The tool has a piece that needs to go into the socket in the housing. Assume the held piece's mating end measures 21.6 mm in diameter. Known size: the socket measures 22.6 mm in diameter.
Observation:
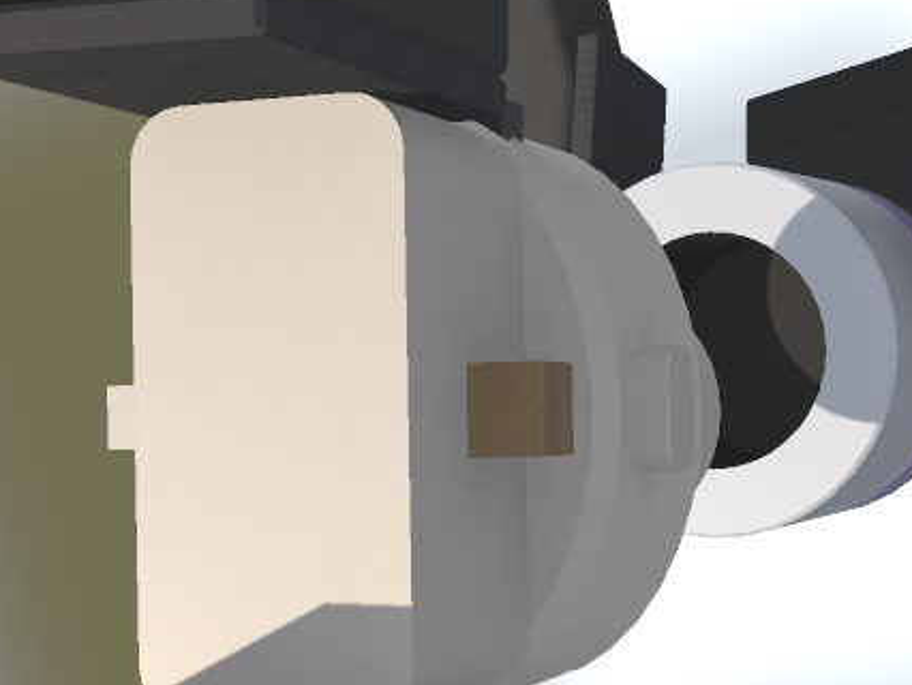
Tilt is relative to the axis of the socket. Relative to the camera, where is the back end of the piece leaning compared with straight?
Toward the camera
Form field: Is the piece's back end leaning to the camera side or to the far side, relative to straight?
The back end leans 5° to the camera side.
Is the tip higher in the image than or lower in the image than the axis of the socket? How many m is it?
lower, 0.0049 m
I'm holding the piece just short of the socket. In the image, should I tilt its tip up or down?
Up
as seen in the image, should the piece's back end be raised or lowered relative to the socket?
it should be lowered.
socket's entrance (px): (711, 350)
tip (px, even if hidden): (598, 412)
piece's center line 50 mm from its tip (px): (346, 413)
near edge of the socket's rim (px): (825, 343)
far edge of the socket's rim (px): (601, 357)
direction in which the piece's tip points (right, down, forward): [0.37, -0.01, 0.93]
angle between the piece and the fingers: 0°
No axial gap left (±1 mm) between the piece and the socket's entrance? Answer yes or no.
no
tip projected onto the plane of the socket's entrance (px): (711, 402)
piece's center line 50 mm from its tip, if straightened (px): (287, 439)
